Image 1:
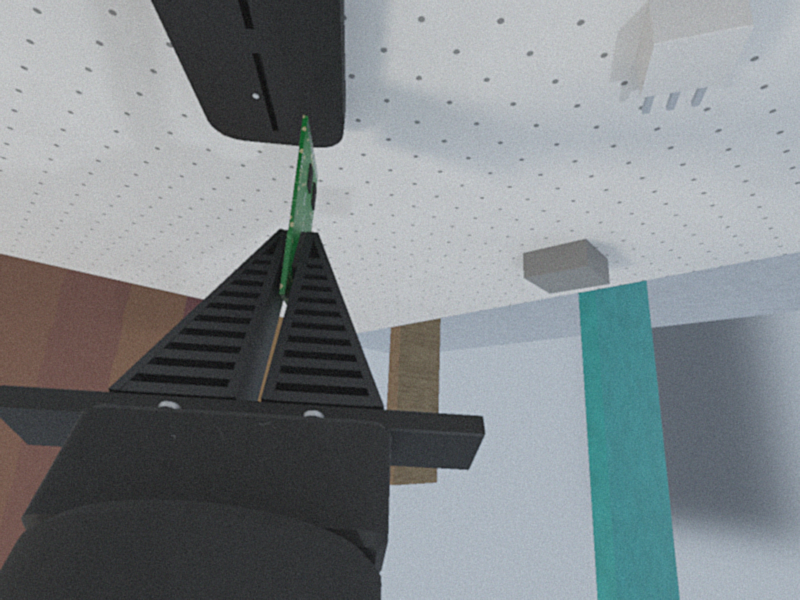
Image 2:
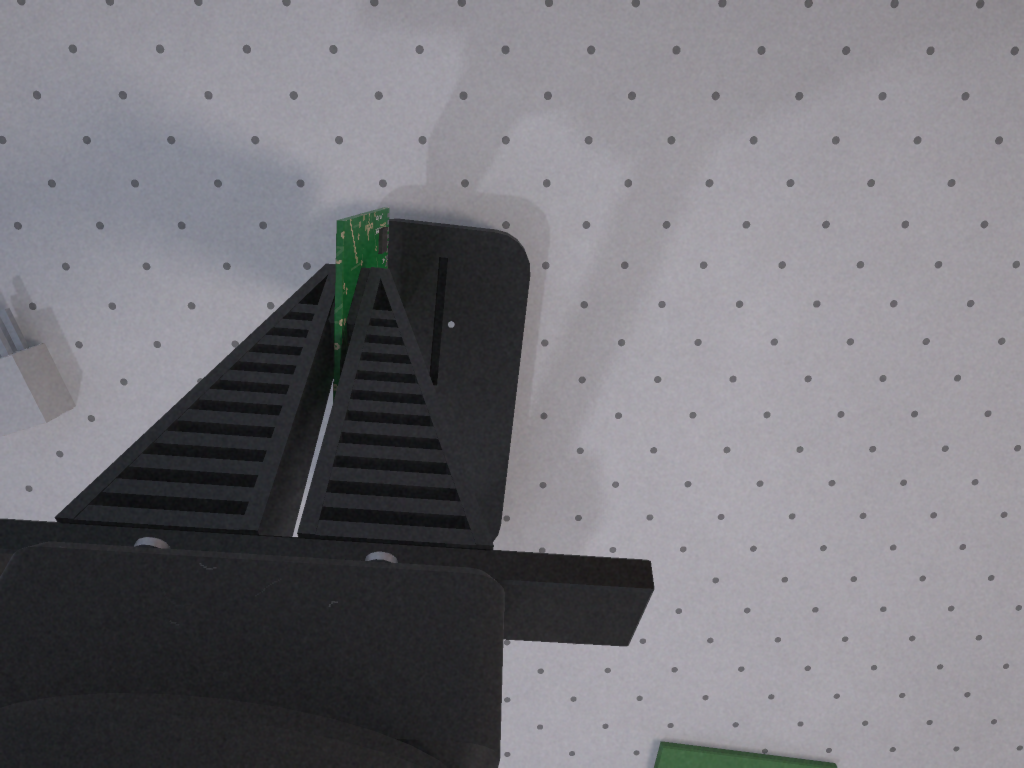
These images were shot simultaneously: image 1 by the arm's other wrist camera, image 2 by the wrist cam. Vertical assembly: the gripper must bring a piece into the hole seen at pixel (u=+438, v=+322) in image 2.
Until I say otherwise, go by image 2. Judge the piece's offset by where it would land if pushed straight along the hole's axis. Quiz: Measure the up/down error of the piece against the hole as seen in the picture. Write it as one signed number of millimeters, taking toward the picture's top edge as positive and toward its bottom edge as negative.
+16 mm

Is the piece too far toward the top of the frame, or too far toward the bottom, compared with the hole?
Too far toward the top

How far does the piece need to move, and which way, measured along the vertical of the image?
16 mm toward the bottom

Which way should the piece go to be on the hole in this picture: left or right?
right

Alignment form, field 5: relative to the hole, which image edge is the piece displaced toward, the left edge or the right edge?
Left edge

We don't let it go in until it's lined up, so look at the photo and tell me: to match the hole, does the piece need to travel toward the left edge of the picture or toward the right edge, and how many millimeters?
Toward the right edge, 15 mm
